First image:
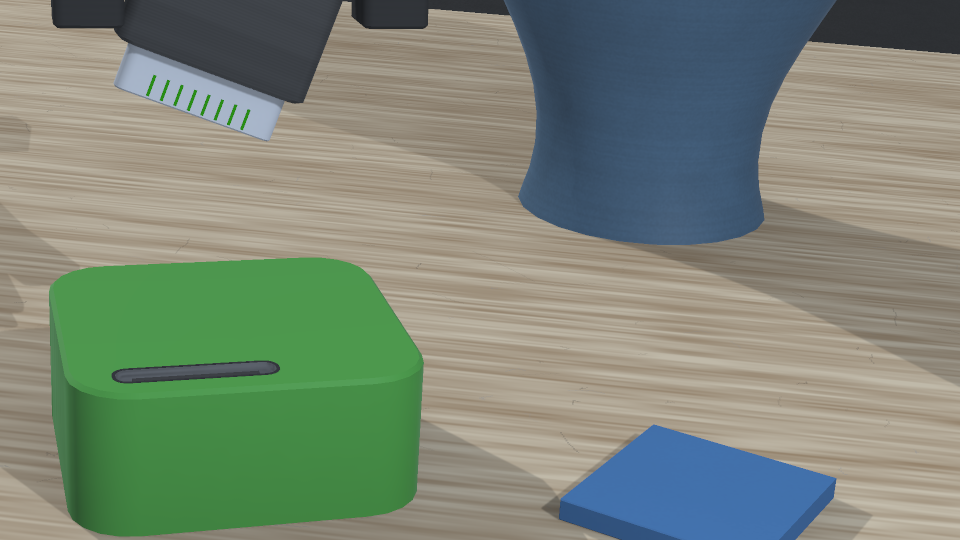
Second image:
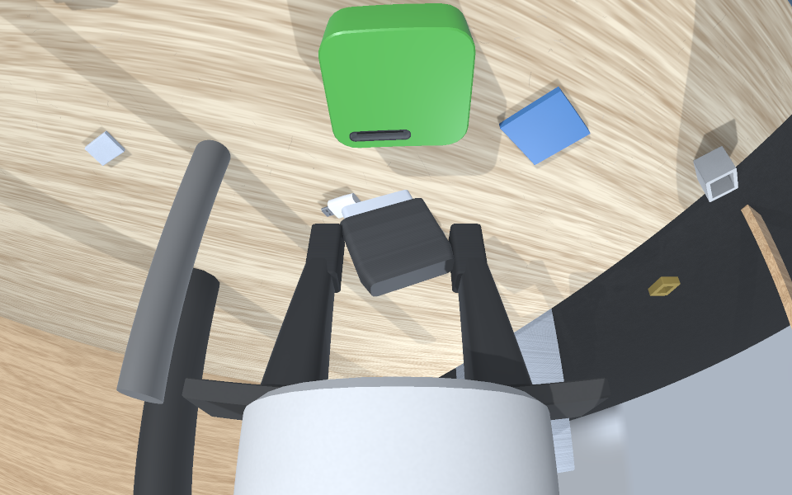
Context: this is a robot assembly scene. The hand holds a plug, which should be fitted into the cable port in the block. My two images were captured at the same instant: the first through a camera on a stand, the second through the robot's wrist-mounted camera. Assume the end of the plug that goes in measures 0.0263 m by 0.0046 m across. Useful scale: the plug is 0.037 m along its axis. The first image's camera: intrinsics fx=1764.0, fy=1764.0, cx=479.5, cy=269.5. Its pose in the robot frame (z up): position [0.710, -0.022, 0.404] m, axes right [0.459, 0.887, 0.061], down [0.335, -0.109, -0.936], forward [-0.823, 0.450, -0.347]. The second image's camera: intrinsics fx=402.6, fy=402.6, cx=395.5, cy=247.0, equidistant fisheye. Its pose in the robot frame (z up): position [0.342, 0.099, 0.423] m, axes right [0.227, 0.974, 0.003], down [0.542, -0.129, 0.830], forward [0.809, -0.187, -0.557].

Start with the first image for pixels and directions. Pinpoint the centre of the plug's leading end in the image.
(192, 113)

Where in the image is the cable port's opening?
(196, 371)

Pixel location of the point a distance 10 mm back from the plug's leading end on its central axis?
(214, 54)

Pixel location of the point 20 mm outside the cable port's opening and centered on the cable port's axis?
(197, 258)

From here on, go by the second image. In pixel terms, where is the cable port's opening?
(380, 135)

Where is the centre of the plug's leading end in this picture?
(375, 201)

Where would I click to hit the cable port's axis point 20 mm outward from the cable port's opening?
(378, 166)

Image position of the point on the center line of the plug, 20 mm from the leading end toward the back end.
(394, 240)

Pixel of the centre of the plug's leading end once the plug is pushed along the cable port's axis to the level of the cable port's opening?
(378, 127)

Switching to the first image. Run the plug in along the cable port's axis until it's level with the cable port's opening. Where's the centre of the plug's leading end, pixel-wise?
(190, 361)

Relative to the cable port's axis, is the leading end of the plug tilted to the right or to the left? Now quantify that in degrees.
Left, 20 degrees

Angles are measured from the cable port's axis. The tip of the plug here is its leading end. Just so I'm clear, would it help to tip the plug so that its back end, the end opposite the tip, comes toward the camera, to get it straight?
Yes

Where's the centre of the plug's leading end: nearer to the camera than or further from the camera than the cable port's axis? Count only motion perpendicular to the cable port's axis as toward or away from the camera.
Further

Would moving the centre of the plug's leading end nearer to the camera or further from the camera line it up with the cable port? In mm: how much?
Nearer, 4 mm

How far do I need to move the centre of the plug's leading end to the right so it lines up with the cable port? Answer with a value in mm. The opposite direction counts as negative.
1

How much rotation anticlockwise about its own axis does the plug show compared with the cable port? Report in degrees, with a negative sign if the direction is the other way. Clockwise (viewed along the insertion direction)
-2

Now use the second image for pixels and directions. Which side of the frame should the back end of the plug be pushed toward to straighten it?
Left

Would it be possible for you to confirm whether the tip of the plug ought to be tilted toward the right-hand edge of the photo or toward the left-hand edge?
It ought to be tilted toward the right-hand edge.
